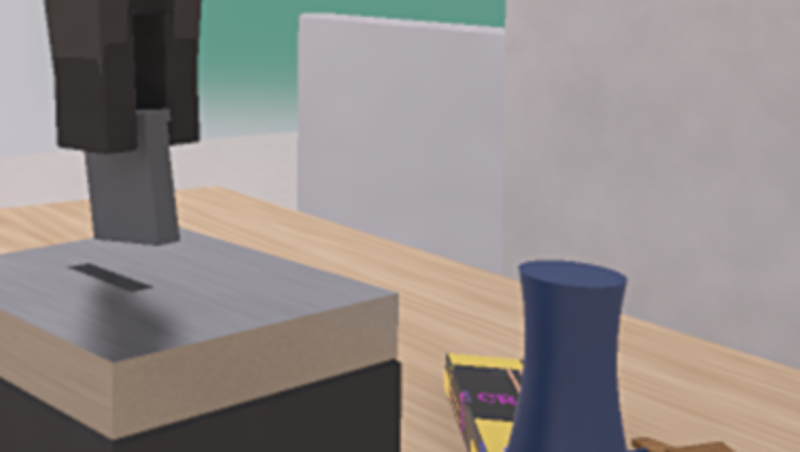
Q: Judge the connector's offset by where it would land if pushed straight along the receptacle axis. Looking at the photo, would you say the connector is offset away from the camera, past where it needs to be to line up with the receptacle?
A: Yes

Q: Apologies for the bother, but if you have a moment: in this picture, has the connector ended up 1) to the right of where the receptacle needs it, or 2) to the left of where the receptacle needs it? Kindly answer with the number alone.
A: 1

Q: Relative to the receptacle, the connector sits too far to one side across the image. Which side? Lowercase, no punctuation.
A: right

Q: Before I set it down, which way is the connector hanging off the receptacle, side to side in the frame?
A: Right

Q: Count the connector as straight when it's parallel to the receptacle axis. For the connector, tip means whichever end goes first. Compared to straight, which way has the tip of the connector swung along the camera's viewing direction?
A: Toward the camera

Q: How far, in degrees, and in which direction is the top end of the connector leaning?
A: 7° to the left

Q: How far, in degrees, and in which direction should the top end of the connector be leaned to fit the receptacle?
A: 7° to the right
